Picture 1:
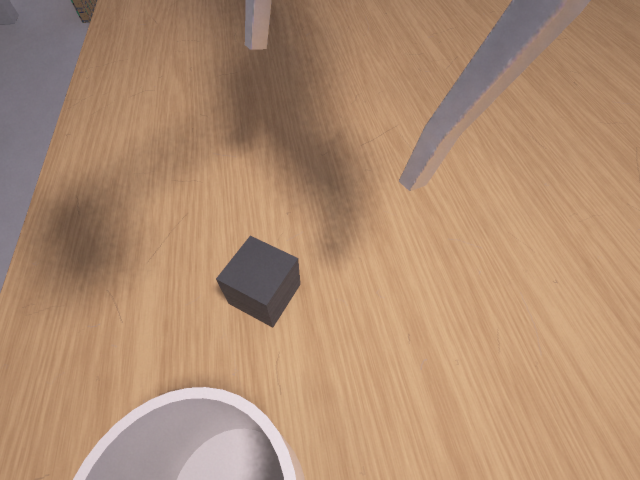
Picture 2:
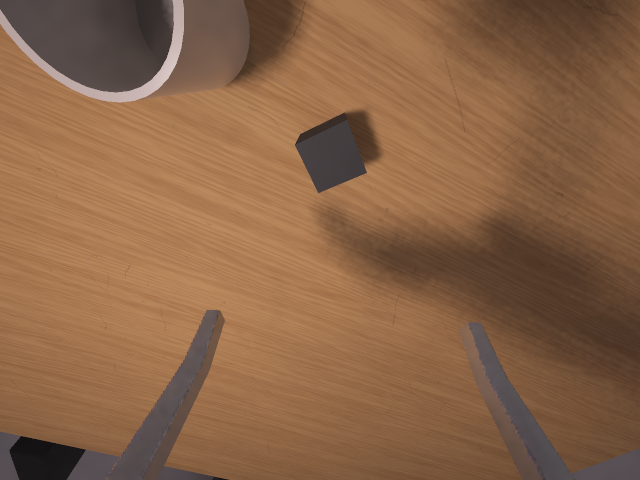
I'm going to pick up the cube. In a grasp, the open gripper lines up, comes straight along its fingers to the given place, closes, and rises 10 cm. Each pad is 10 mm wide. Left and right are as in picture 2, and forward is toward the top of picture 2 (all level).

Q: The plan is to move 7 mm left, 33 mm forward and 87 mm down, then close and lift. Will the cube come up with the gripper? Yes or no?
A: No
